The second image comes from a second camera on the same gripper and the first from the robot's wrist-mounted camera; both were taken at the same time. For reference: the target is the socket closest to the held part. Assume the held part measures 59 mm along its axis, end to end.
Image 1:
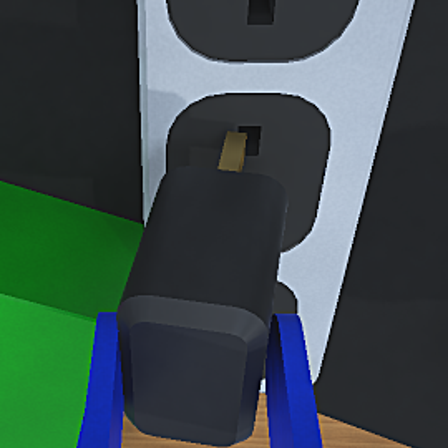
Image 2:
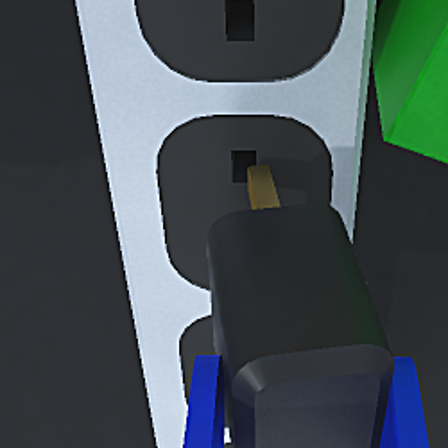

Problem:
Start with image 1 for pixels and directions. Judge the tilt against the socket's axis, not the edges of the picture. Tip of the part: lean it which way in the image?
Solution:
Left
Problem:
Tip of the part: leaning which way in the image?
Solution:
Right
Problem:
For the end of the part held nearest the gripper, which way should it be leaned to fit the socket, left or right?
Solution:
right
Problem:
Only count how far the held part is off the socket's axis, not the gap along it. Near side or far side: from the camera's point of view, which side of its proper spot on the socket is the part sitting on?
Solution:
Near side
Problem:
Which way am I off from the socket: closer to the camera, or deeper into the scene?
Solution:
Closer to the camera.
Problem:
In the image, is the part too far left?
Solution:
Yes
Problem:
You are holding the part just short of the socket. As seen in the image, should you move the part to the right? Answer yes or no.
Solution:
Yes
